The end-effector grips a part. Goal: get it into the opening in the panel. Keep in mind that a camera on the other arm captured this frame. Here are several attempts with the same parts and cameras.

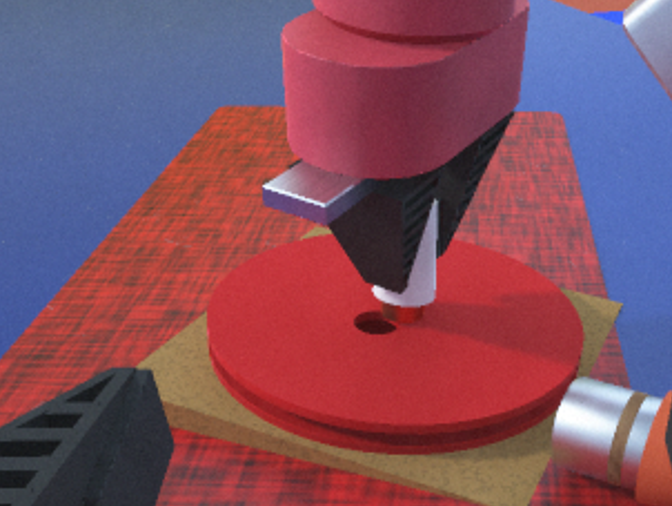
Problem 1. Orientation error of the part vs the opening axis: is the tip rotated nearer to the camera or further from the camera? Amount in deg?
Nearer, 5 deg
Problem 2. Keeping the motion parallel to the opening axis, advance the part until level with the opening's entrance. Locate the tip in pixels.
(402, 315)
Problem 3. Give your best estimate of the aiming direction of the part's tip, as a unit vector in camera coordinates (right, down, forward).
[-0.12, 0.85, 0.51]

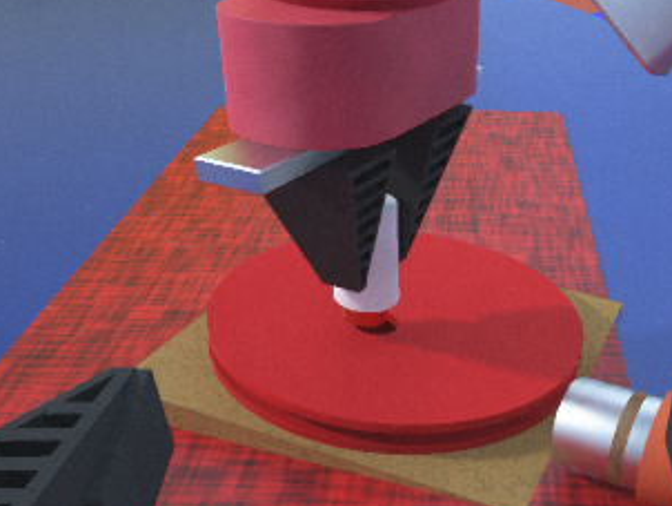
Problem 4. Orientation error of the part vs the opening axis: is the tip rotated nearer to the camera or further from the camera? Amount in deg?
Further, 2 deg
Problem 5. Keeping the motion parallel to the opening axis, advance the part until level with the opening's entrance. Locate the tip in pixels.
(364, 330)
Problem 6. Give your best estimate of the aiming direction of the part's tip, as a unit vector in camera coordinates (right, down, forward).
[-0.10, 0.79, 0.61]

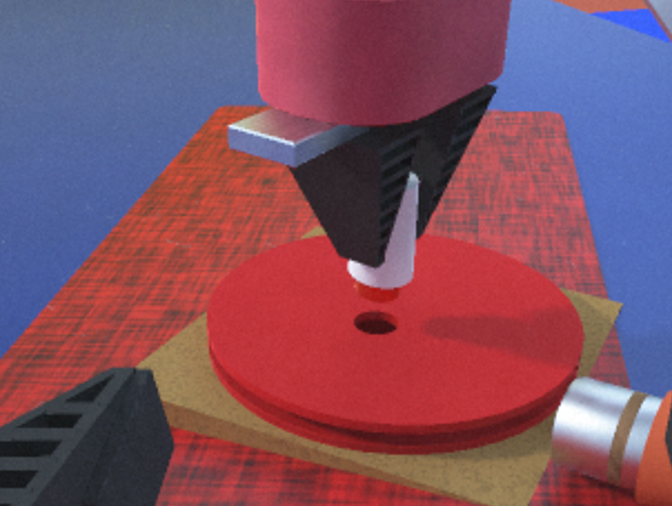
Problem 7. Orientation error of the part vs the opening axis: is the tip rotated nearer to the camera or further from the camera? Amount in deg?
Further, 4 deg
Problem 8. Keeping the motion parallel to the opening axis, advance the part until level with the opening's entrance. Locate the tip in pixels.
(376, 322)
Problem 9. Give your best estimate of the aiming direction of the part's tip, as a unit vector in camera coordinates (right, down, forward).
[-0.17, 0.76, 0.63]

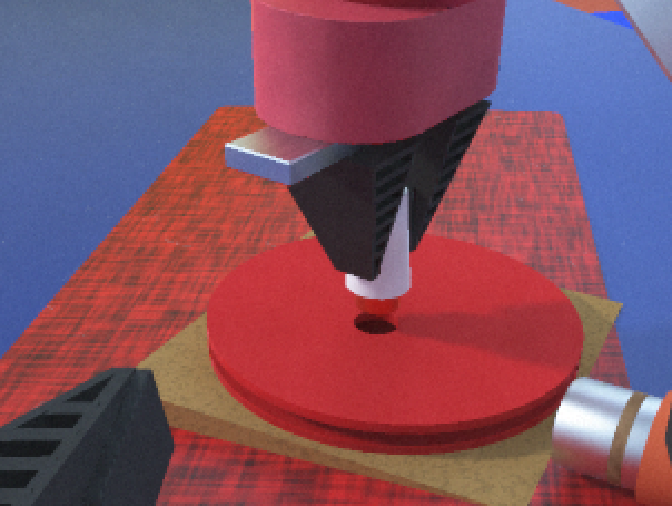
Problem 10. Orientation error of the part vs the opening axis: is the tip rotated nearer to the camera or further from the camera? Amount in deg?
0 deg
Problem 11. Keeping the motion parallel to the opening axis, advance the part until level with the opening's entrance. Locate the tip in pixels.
(376, 322)
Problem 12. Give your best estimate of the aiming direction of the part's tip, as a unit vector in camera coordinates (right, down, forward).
[-0.09, 0.81, 0.58]
